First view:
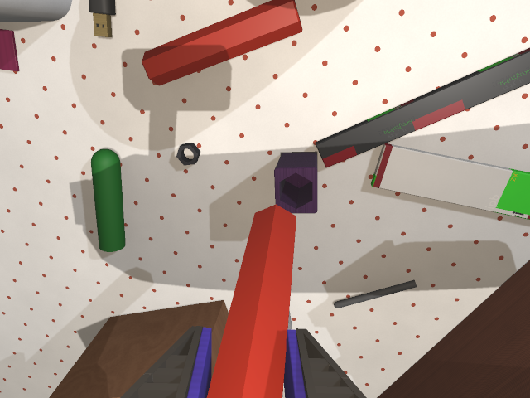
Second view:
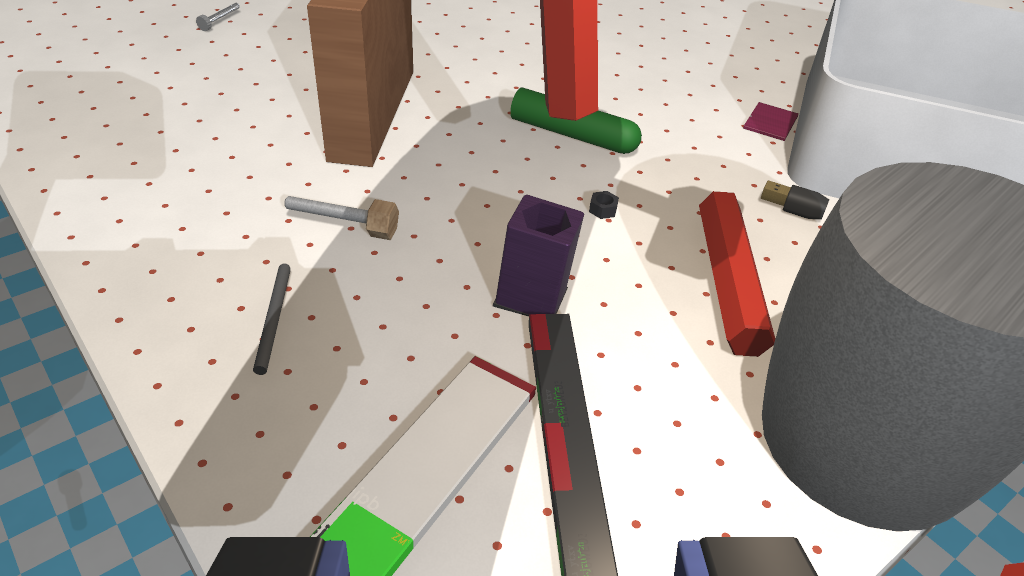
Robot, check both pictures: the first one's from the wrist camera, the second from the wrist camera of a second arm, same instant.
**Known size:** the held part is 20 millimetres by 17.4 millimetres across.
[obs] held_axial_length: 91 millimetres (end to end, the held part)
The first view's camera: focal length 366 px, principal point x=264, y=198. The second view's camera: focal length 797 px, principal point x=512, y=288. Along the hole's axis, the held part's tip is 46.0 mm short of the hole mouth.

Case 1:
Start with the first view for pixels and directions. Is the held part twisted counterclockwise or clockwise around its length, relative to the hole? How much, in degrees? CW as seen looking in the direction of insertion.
5 degrees clockwise

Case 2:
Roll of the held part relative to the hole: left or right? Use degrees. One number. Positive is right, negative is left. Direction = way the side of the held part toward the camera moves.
5

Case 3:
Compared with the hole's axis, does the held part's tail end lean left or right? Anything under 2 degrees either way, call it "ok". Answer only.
right

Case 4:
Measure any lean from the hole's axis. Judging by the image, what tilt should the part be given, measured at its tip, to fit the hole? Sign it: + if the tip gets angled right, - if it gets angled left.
3°

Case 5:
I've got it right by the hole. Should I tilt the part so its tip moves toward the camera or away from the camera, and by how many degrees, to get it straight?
Tip away from the camera, 12°

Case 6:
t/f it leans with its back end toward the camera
false

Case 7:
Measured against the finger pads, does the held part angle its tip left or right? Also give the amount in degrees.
7 degrees right

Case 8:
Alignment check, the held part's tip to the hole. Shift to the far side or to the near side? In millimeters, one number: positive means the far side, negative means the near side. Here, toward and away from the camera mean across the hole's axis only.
-1.6
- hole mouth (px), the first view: x=295, y=191
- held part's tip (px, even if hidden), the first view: x=275, y=223
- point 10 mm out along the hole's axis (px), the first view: x=294, y=196
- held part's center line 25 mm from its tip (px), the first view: x=269, y=262
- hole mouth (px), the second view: x=546, y=218
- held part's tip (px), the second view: x=571, y=108
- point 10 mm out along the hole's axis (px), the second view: x=550, y=198
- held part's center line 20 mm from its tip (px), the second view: x=569, y=55
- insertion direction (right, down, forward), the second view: [-0.13, 0.71, 0.69]
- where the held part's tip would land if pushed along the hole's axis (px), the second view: x=551, y=209
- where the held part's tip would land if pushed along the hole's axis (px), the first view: x=284, y=191
